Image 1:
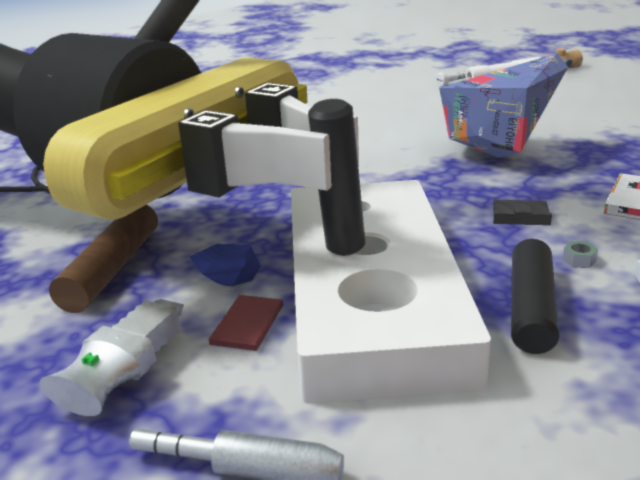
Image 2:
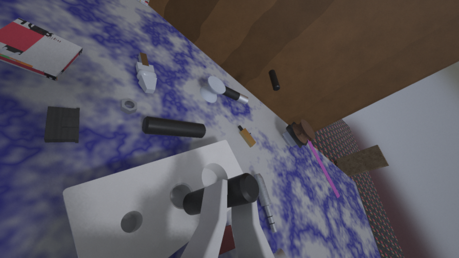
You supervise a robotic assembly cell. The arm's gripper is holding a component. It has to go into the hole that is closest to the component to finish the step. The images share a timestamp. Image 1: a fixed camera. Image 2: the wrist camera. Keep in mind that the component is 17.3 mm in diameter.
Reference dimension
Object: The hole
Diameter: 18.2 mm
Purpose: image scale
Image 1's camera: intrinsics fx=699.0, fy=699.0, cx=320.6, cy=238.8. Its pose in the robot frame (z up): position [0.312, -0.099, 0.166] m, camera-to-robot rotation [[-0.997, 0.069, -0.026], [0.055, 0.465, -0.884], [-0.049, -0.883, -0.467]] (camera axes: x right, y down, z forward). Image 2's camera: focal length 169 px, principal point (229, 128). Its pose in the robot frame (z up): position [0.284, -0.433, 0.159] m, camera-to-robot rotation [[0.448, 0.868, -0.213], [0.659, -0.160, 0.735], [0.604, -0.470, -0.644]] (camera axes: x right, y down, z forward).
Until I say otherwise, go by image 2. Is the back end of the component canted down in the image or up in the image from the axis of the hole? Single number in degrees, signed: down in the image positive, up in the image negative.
4

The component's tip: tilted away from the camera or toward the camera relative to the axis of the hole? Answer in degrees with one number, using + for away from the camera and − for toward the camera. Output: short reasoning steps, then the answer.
Tip at (190, 203)
50 mm back along its center line: (234, 191)
If it were straight, that would be at (227, 189)
The difference has a component of 6.0 px away from the camera
At about 1.21 px/mm, that's 6.0 / 1.21 = 5.0 mm
Its back end leans asin(5.0 / 50) = 6° that way, so its tip points toward the camera
=> -6

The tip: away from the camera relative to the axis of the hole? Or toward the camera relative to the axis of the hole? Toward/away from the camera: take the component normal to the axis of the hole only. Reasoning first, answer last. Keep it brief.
Image 2: tip at (190, 203), hole at (182, 195)
Image 1: tip at (346, 246), hole at (366, 243)
Let g be the gap along the axis, d the offset away from image 2's camera, and s the offset downward in image 2
s ≈ 9.0 mm
In image 2 it looks 3.7 mm out along the axis: 0.44 g + 0.9 d - 0.06 s = 3.7
In image 1 it looks -1.3 mm out along the axis: 0.88 g - 0.47 d - 0.01 s = -1.3
Solving: g = 0.9 mm, d = 4.3 mm
=> Away

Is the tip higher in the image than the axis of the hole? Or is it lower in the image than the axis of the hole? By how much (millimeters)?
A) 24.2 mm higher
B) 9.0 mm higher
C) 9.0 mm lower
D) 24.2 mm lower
C

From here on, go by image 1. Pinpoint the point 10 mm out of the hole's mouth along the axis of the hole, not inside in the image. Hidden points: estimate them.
(366, 222)

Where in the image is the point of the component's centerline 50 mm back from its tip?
(333, 141)

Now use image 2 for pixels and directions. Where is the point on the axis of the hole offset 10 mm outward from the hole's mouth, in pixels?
(187, 192)

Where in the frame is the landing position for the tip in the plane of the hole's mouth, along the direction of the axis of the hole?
(190, 204)

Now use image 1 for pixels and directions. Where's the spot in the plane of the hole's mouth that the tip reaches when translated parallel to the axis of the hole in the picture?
(346, 248)
